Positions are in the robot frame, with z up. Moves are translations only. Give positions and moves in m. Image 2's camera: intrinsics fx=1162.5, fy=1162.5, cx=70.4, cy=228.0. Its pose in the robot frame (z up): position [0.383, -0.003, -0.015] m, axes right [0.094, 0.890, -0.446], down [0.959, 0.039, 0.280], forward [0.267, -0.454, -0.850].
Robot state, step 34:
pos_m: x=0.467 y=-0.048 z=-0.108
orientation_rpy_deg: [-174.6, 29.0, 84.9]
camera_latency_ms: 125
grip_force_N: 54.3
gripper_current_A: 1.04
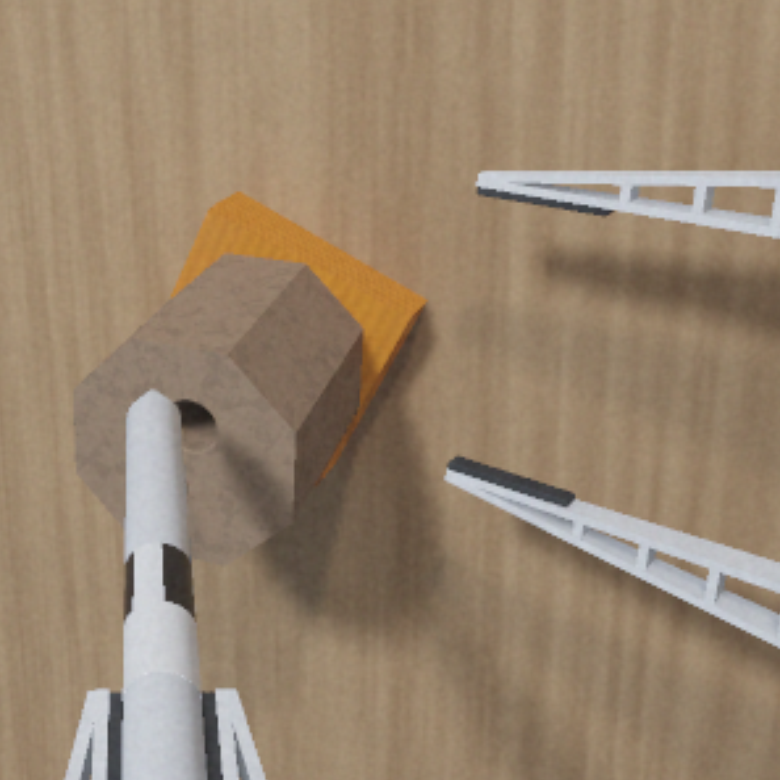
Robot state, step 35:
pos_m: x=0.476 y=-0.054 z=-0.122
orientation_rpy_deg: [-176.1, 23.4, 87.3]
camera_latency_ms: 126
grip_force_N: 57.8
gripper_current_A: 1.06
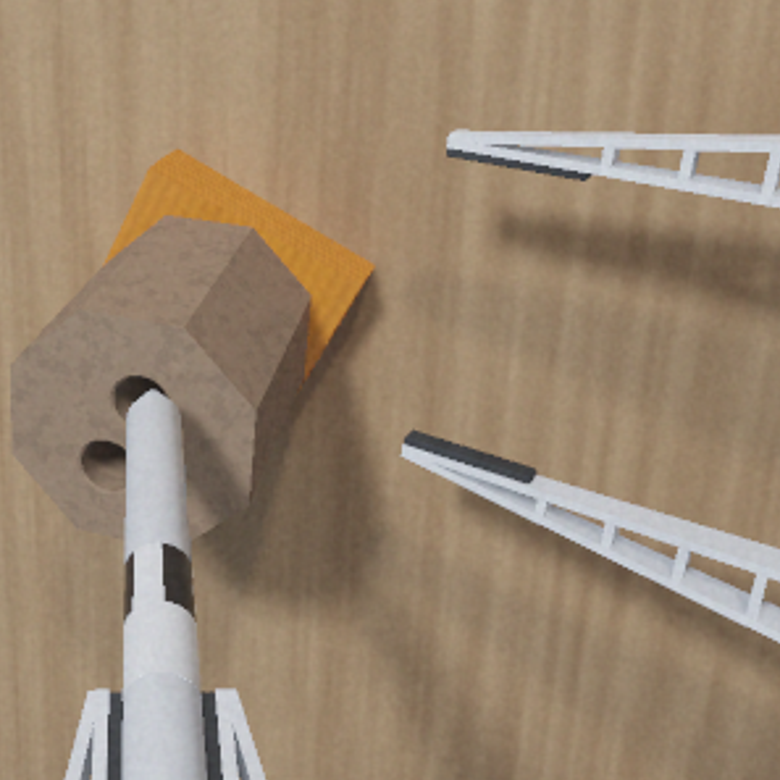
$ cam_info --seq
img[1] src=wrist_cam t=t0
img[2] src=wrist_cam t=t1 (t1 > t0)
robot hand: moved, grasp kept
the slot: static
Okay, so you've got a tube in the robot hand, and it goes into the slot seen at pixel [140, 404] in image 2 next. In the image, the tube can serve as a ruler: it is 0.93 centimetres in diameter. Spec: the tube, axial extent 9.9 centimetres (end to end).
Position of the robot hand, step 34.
x=0.467 y=-0.048 z=-0.108

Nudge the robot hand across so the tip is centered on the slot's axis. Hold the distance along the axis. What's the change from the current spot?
x=0.003 y=-0.003 z=0.000
